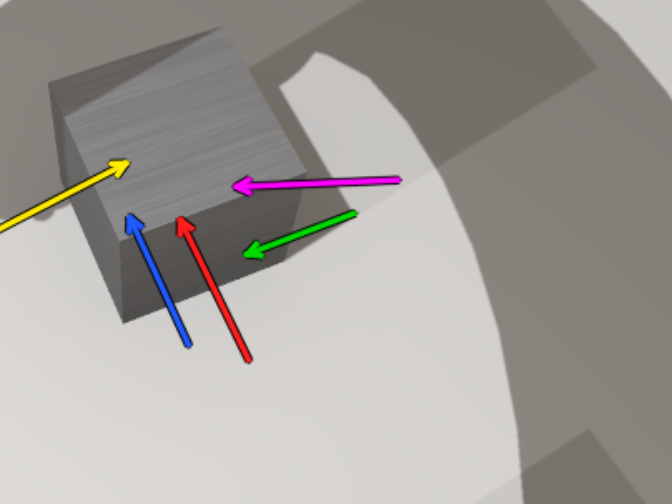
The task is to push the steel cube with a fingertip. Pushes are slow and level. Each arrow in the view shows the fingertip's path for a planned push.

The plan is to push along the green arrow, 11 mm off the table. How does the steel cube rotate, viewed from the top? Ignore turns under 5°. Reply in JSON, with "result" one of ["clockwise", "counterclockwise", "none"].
{"result": "clockwise"}
